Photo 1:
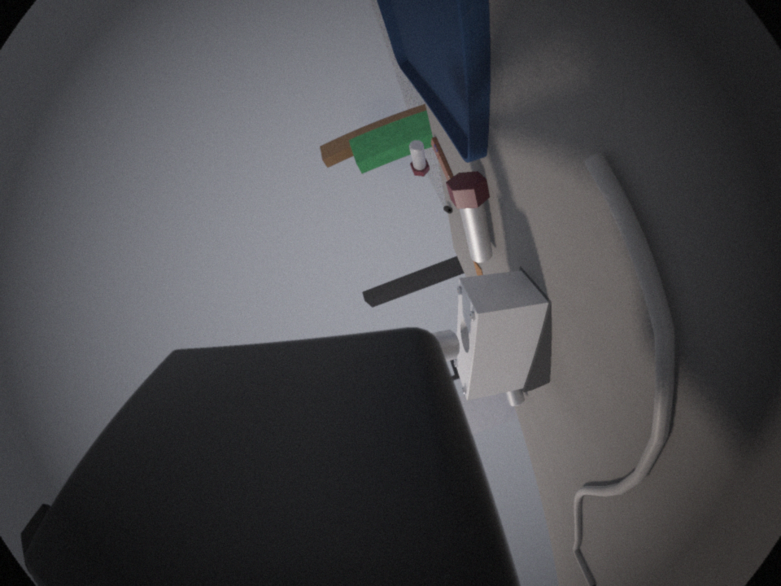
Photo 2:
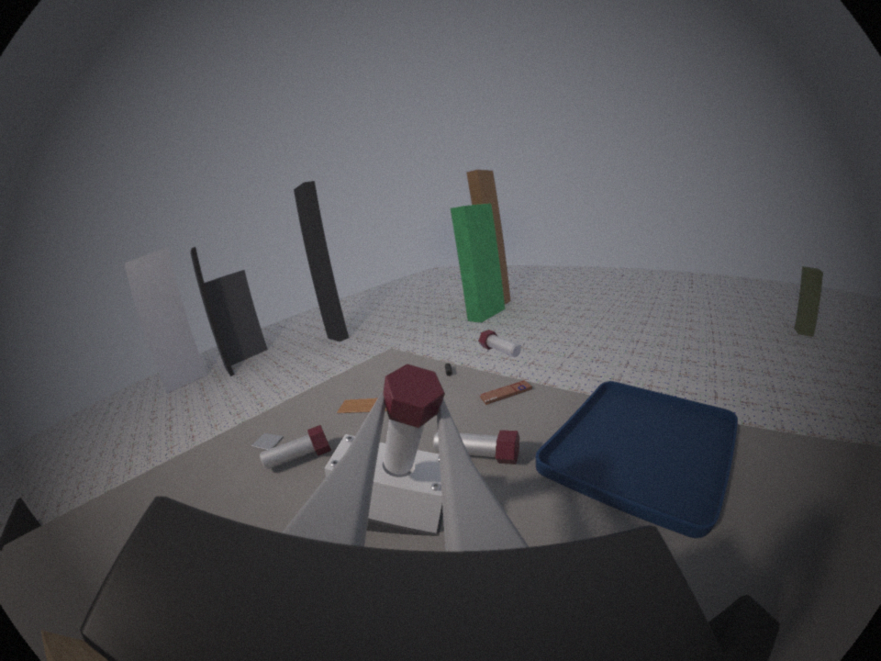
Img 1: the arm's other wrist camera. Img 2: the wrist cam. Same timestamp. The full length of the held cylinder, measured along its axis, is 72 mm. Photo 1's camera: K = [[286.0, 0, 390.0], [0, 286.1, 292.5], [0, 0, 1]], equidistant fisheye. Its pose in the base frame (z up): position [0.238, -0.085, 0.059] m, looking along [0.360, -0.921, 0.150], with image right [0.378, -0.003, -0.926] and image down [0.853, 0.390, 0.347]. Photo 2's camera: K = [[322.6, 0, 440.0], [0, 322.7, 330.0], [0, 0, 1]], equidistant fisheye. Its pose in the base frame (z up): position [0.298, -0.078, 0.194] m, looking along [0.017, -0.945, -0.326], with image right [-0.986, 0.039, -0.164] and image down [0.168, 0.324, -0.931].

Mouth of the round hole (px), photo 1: (464, 336)
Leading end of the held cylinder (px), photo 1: (454, 343)
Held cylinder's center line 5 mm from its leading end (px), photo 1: (447, 345)
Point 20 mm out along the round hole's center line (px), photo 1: (434, 341)
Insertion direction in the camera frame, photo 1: [0.99, -0.13, 0.00]
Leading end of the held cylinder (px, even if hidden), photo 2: (398, 463)
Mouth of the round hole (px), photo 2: (398, 465)
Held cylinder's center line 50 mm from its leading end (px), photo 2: (408, 414)
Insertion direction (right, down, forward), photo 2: [-0.11, 0.92, 0.37]
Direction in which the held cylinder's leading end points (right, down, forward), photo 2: [-0.20, 0.80, 0.57]
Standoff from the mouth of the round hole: 8.5 mm
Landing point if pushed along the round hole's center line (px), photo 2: (397, 472)
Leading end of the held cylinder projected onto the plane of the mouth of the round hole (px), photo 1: (467, 341)

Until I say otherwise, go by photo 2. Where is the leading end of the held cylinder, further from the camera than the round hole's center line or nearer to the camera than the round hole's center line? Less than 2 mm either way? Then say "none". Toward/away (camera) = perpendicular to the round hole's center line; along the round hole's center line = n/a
Nearer

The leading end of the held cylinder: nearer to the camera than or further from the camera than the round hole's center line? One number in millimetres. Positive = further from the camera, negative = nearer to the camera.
-6.1

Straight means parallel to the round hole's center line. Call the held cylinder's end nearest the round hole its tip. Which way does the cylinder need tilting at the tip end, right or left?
Right

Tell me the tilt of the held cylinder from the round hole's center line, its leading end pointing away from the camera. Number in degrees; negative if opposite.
14

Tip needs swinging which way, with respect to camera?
Toward the camera.

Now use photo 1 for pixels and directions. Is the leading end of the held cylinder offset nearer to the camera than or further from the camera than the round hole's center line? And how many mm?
Nearer, 5.0 mm

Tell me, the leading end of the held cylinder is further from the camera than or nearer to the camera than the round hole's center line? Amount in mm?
Nearer, 5.0 mm
